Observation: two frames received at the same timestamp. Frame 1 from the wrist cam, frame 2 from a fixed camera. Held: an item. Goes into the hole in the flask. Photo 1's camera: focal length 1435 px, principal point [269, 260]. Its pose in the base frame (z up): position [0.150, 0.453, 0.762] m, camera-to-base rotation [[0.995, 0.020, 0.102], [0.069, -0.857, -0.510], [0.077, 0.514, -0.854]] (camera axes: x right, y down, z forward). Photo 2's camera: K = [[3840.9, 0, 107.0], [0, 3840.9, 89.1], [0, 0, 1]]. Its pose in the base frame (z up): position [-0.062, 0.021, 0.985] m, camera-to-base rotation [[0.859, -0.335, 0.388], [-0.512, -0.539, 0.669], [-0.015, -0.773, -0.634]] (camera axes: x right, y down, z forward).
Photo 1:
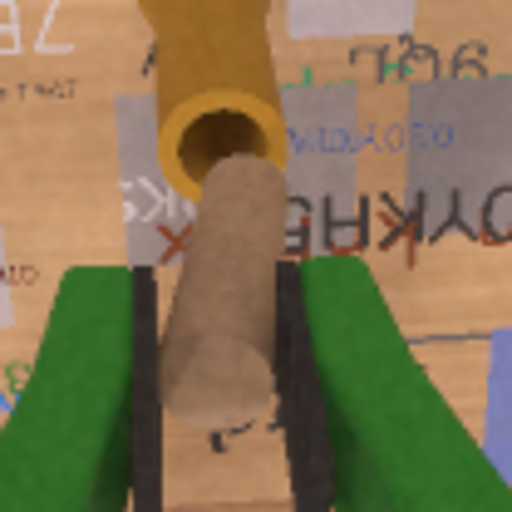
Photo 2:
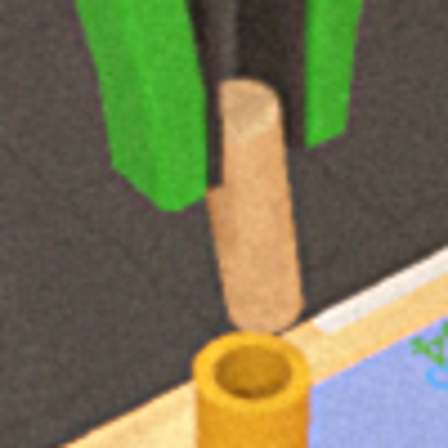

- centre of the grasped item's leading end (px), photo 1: [245, 193]
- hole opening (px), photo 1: [223, 150]
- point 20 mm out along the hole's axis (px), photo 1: [231, 225]
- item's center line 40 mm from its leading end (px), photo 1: [213, 380]
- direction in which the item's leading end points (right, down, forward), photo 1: [0.07, -0.52, 0.85]
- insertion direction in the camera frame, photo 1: [-0.08, -0.51, 0.85]
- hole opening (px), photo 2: [252, 372]
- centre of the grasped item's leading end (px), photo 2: [265, 306]
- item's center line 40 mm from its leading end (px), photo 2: [235, 113]
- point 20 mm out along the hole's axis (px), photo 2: [253, 272]
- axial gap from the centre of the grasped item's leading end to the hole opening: 12.1 mm
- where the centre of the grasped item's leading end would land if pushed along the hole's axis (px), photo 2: [264, 366]
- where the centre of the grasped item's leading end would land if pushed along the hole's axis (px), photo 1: [239, 149]
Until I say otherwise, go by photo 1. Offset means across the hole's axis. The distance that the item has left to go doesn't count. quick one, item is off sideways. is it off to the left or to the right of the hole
to the right
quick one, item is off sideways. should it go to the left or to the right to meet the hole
to the left
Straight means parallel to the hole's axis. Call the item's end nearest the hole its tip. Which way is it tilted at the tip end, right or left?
right
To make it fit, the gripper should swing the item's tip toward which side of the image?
Left
